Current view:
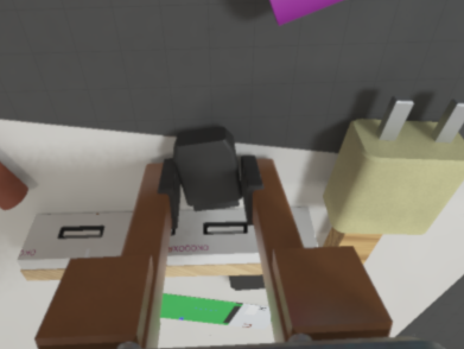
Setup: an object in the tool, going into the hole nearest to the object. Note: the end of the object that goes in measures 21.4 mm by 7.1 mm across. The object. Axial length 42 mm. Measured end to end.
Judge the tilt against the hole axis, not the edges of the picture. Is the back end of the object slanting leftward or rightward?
It slants leftward.
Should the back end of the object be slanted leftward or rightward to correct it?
It should be slanted rightward.
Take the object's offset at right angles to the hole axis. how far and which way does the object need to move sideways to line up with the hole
3.9 mm right
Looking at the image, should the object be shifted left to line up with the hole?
No
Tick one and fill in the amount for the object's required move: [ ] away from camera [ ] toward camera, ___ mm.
Toward camera, 4.9 mm
